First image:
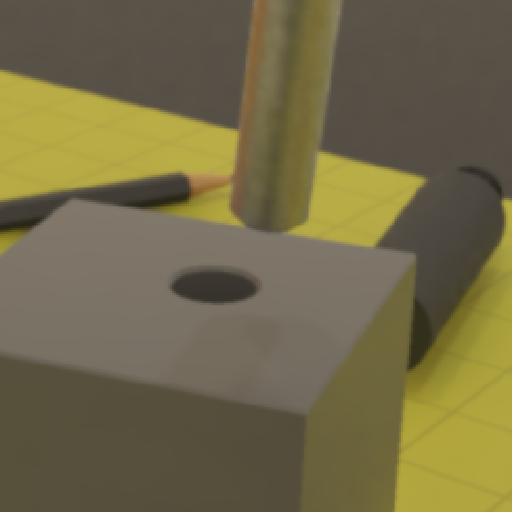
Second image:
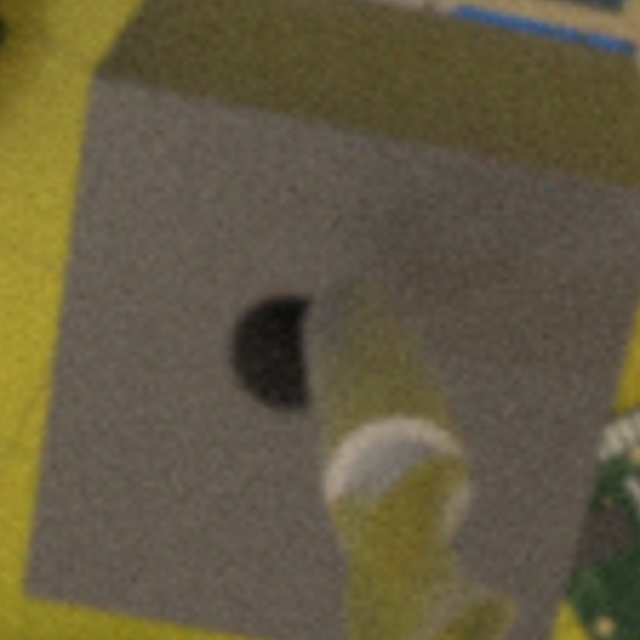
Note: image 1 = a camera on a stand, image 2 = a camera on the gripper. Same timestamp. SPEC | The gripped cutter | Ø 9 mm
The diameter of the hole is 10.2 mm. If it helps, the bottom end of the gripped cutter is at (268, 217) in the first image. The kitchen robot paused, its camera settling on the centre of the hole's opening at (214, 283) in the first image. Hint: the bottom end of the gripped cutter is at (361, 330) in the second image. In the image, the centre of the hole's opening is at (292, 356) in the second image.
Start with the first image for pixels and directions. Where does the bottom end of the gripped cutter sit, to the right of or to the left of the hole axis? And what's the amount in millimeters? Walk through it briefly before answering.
Leading end at (268, 217), hole at (214, 283)
Gap along the axis ≈ 11.6 mm
Pushed straight in, it lands at (263, 310)
Its miss has a component of 50.6 px right
Scale that way ≈ 8.6 px/mm
Offset = 50.6 / 8.6 = 5.9 mm
So: 5.9 mm right

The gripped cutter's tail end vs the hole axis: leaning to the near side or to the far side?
near side

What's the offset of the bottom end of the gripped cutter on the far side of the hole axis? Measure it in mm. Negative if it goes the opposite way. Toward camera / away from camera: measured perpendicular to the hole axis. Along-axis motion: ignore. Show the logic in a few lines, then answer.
The first image: leading end at (268, 217), hole at (214, 283)
The second image: leading end at (361, 330), hole at (292, 356)
Let g be the gap along the axis, d the offset away from the first image's camera, and s the offset to the right in the first image
s ≈ 5.9 mm
In the first image it looks 7.7 mm out along the axis: 0.92 g + 0.4 d - 0.01 s = 7.7
In the second image it looks 4.6 mm across the axis (right is positive): -0.93 d - 0.36 s = 4.6
Solving: g = 11.6 mm, d = -7.2 mm
So: -7.2

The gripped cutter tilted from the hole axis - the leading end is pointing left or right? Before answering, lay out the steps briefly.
Leading end at (268, 217)
20 mm back along its center line: (290, 53)
If it were straight, that would be at (276, 43)
The difference has a component of 14.3 px right
At about 9.42 px/mm, that's 14.3 / 9.42 = 1.5 mm
Its tail end leans asin(1.5 / 20) = 4° that way, so its leading end points left
So: left

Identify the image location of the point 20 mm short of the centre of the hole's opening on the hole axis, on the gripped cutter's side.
(219, 122)

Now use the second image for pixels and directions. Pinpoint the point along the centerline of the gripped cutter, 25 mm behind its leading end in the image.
(385, 429)

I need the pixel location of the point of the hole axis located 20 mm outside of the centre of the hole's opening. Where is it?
(268, 453)

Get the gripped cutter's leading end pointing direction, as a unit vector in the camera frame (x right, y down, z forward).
[-0.12, -0.38, 0.92]

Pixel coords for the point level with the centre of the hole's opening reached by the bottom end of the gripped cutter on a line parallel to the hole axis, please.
(370, 280)

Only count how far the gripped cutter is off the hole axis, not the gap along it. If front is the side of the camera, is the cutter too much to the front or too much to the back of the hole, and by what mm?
Too much to the front, 7.9 mm.

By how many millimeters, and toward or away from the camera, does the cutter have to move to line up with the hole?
7.9 mm away from the camera.
